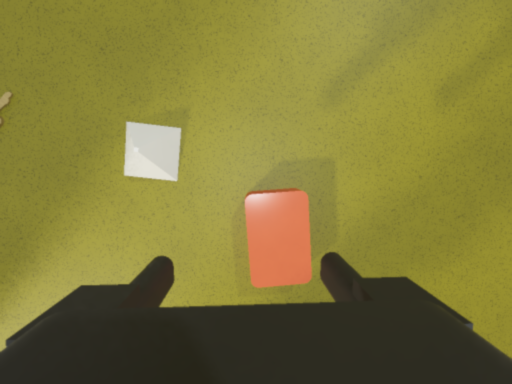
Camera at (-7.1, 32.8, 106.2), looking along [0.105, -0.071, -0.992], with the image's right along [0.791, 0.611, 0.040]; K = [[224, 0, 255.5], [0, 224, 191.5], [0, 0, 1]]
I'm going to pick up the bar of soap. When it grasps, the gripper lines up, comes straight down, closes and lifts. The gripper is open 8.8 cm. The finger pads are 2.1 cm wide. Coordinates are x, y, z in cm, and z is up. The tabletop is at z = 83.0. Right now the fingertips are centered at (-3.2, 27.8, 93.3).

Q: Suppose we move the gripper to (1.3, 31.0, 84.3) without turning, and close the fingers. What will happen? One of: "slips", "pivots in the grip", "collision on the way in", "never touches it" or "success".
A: collision on the way in
